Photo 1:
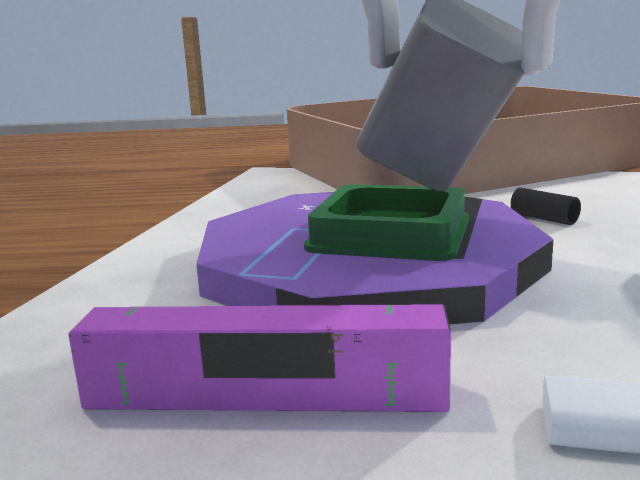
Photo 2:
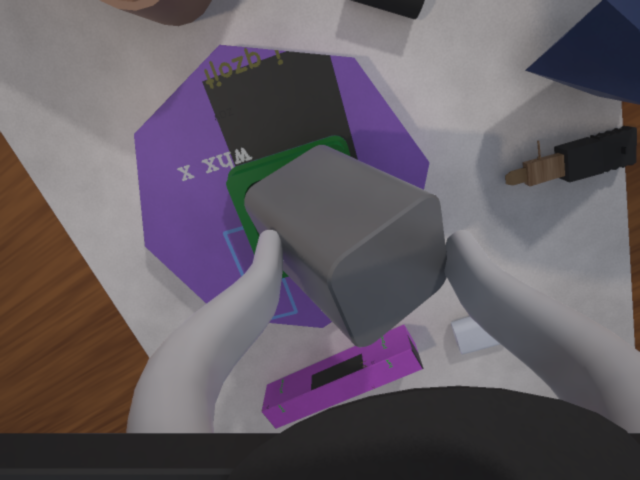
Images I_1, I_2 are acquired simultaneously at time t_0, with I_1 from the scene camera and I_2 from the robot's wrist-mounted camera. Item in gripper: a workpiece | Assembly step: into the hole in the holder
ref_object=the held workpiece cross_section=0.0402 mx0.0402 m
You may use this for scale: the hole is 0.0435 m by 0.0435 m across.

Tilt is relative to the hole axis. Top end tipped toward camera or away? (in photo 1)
toward

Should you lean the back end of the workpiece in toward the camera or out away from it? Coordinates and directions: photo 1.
away

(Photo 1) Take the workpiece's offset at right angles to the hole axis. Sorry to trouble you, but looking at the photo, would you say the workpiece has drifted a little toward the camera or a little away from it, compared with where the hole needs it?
away

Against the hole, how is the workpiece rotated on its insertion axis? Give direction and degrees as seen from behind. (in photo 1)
Anticlockwise 5.6°

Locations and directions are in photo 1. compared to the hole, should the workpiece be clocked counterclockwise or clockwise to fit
clockwise

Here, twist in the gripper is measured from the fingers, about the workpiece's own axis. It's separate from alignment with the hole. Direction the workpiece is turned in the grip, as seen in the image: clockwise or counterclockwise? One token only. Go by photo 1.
counterclockwise

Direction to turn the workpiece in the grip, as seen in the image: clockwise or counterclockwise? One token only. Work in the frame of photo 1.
clockwise

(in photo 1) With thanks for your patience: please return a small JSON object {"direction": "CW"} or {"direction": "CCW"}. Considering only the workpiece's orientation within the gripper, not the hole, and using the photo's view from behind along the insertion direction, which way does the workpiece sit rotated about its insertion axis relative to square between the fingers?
{"direction": "CCW"}

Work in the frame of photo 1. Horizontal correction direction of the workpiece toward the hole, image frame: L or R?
L

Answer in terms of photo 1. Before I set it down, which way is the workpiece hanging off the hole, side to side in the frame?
Right

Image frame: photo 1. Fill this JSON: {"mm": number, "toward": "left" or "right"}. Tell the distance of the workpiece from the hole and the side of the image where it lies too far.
{"mm": 7.1, "toward": "right"}

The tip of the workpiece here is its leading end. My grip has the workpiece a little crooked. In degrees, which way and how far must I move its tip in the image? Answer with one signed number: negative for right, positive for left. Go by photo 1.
-25.6°
